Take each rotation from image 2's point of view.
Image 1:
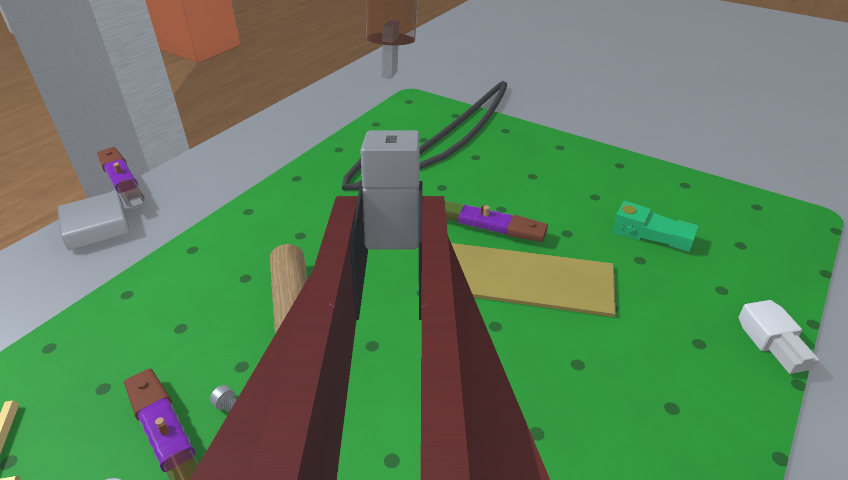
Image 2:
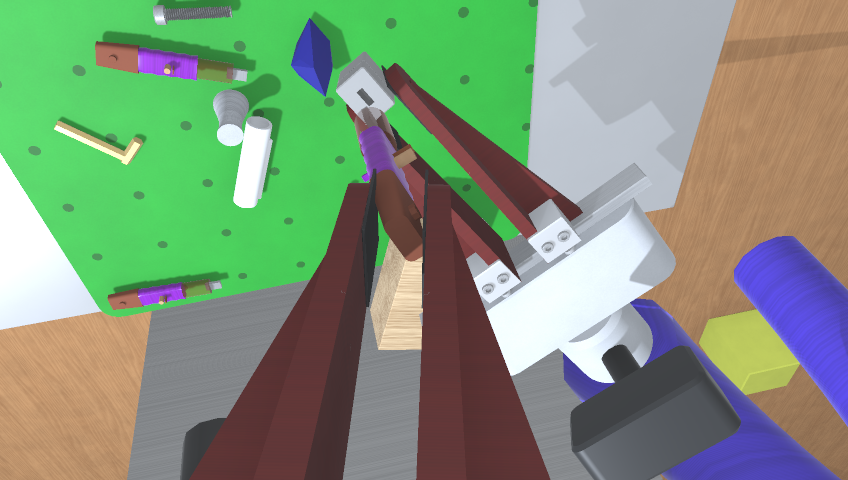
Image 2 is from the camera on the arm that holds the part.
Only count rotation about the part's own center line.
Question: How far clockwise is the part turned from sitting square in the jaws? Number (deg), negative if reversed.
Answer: -29.6
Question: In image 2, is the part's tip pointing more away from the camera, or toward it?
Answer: Away
